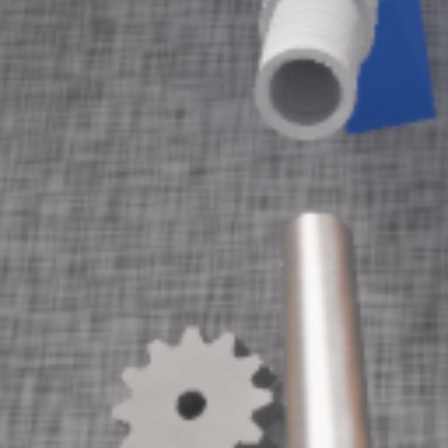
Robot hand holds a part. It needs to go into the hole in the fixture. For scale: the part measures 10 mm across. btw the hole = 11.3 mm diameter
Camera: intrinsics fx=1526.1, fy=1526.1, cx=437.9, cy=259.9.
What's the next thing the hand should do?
Tilt the part's tail end 7° left and 6° closer to the camera, pivoting on its tip. Shift the part 5.2 mm left and 5.1 mm closer to the camera. Then slide it straight in.

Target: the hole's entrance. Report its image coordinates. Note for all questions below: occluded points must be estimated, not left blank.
[304, 94]

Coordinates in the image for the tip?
[317, 242]

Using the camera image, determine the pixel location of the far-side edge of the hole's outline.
[299, 126]

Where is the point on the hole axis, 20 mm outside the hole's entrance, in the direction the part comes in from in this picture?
[294, 150]

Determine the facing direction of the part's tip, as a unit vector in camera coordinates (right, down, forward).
[-0.10, -0.59, 0.80]

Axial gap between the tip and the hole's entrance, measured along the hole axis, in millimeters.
36.4 mm

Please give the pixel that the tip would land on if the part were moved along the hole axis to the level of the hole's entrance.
[333, 129]

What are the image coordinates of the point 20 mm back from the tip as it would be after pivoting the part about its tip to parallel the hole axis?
[306, 321]
